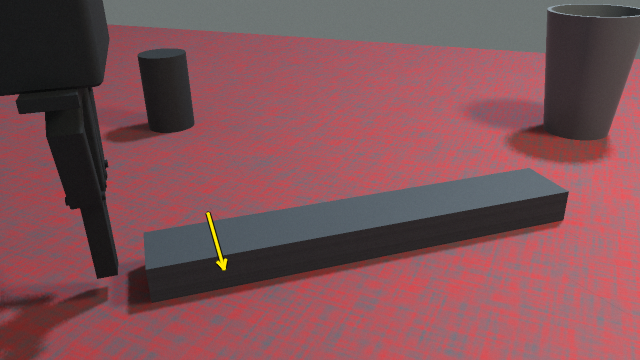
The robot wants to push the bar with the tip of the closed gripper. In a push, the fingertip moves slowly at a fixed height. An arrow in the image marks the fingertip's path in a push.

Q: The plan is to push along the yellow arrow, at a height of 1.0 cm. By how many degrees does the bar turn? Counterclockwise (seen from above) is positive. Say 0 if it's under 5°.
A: 15
